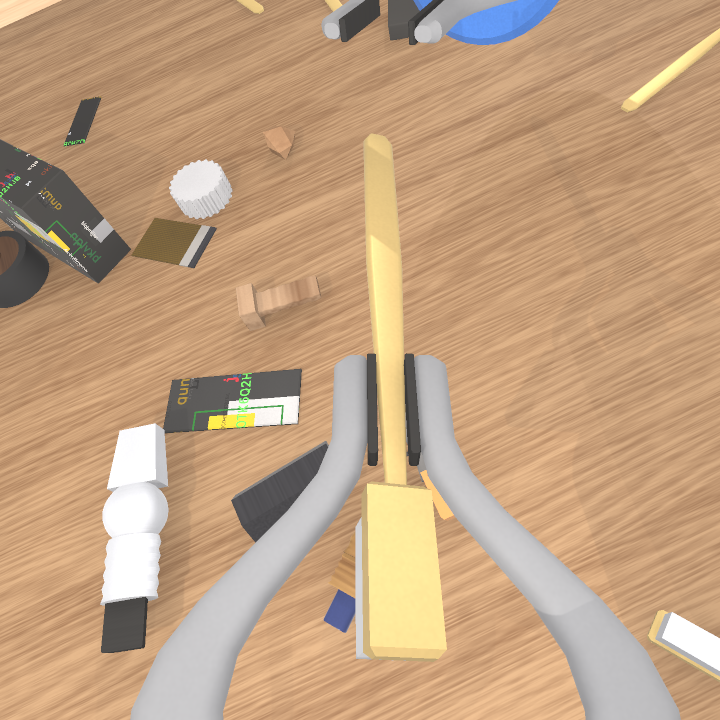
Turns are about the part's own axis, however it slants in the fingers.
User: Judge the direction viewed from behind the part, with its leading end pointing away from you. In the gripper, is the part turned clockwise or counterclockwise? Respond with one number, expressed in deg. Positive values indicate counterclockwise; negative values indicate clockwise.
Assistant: -13

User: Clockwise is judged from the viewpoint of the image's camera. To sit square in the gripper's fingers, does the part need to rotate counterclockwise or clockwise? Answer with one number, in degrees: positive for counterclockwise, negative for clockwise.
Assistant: 13
